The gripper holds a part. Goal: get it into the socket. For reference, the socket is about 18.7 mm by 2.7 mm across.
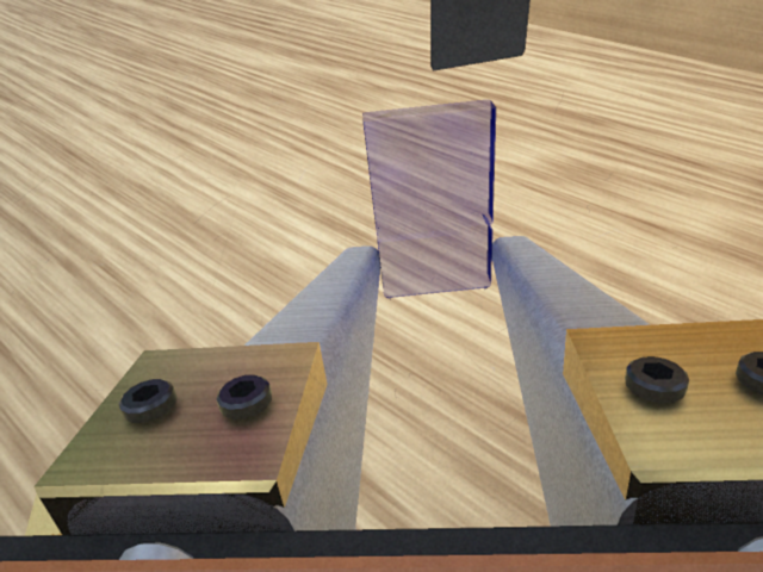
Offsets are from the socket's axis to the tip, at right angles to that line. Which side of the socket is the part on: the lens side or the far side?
the far side

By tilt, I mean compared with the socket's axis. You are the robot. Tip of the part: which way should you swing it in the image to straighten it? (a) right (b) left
a

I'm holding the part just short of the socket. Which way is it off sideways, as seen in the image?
Right.

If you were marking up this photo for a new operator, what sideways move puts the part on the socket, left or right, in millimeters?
Left, 7.6 mm

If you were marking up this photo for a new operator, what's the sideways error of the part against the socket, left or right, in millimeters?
Right, 7.6 mm
